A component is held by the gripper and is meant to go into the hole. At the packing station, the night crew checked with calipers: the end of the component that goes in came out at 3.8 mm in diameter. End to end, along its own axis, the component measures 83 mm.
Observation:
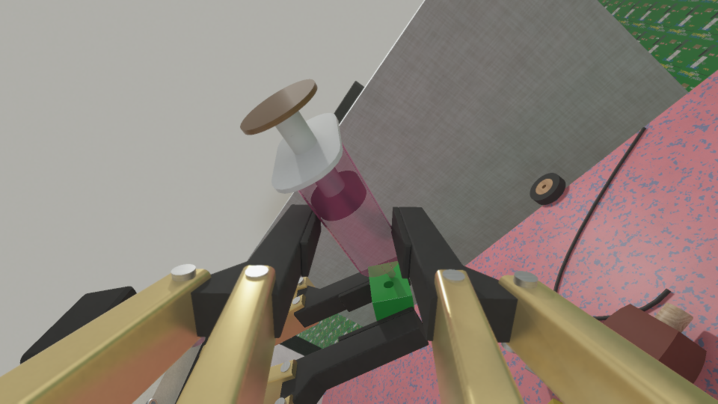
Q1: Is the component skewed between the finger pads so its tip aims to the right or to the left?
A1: right
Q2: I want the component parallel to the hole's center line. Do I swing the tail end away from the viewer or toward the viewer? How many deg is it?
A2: away, 11 degrees
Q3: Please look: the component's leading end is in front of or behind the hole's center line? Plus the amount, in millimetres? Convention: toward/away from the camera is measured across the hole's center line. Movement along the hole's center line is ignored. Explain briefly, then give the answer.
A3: Tip at (392, 274), hole at (388, 284)
Gap along the axis ≈ 0.6 mm
Pushed straight in, it lands at (392, 276)
Its miss has a component of 7.6 px away from the viewer
Scale that way ≈ 1.61 px/mm
Offset = 7.6 / 1.61 = 4.7 mm
So: behind, 4.7 mm
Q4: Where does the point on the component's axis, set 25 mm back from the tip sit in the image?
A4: (366, 237)
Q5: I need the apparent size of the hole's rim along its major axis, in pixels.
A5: 10 px
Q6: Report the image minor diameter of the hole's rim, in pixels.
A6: 7 px
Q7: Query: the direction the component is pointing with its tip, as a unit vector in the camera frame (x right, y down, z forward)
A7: [0.44, 0.70, 0.57]
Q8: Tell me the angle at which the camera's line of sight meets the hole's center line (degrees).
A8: 49 degrees
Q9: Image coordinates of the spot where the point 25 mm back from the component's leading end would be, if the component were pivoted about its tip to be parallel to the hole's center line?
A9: (382, 224)
